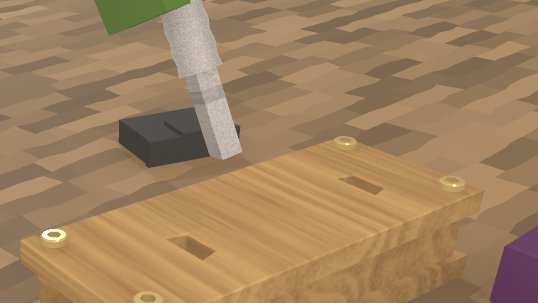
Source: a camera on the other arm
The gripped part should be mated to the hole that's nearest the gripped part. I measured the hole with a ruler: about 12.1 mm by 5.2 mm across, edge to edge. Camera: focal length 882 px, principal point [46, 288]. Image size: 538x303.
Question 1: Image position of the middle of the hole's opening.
[192, 244]
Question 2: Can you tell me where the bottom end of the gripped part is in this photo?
[226, 154]
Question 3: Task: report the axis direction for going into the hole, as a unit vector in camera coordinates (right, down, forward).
[0.02, 0.86, 0.52]
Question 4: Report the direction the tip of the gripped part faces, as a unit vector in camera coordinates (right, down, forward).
[0.34, 0.92, 0.21]
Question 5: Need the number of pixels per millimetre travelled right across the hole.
4.6
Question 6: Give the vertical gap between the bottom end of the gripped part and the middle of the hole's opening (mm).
19.2
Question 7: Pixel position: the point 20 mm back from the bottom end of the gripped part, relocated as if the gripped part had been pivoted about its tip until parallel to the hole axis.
[235, 61]
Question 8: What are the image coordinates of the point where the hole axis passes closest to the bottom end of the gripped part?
[198, 163]
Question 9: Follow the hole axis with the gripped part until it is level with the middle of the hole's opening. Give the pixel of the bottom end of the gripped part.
[219, 234]
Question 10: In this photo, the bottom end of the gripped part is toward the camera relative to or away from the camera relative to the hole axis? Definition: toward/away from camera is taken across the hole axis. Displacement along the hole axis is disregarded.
Away
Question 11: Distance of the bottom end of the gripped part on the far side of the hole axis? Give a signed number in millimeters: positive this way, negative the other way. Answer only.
5.6
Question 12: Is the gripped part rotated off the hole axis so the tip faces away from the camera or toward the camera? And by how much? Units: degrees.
14° toward
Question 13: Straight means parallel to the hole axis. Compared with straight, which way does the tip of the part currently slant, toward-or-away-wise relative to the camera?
Toward the camera
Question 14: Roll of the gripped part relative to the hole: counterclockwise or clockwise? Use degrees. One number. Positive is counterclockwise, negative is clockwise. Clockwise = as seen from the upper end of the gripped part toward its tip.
-27
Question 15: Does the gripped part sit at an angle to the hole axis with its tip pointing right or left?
Right
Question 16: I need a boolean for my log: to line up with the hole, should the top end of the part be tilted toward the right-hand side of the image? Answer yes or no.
yes
